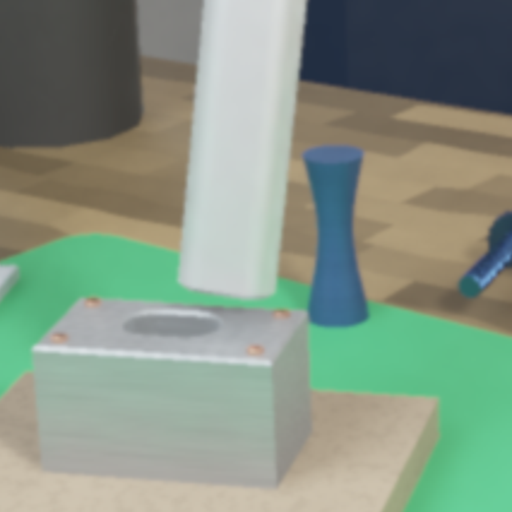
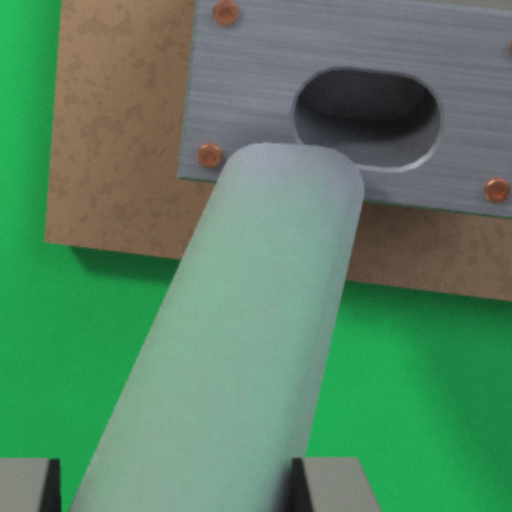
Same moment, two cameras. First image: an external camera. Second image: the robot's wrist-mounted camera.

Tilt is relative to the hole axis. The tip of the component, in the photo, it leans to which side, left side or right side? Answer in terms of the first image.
left
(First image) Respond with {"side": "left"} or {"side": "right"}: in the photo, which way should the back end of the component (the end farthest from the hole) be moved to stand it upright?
{"side": "left"}
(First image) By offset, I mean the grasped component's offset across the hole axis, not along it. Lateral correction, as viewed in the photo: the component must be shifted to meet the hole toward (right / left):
Left
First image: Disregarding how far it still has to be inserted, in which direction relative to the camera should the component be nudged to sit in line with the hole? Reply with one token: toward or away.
toward
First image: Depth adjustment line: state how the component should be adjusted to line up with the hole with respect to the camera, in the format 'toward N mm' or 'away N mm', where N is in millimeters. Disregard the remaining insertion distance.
toward 7.6 mm
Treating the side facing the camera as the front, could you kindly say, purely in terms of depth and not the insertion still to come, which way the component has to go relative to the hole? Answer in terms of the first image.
Toward the front
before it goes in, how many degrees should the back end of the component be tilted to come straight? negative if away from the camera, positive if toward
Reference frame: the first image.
+5.5°
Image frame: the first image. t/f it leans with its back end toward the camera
false
